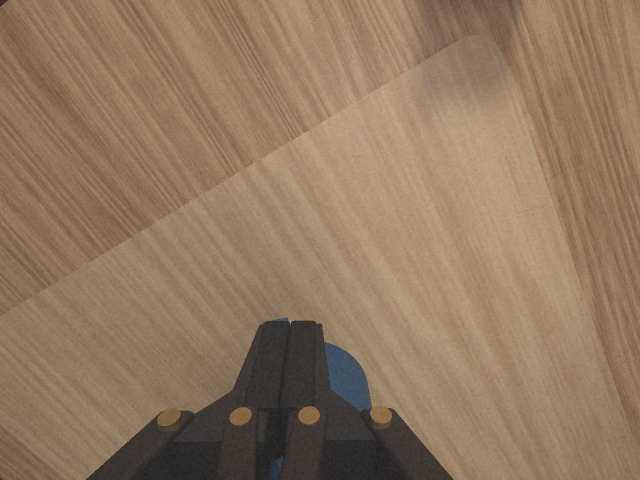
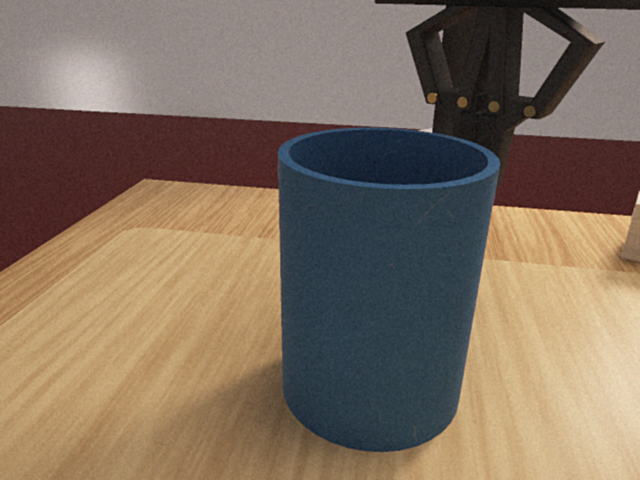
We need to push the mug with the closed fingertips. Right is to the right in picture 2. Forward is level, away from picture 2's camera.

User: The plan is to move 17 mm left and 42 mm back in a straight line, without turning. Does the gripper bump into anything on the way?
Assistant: Yes.
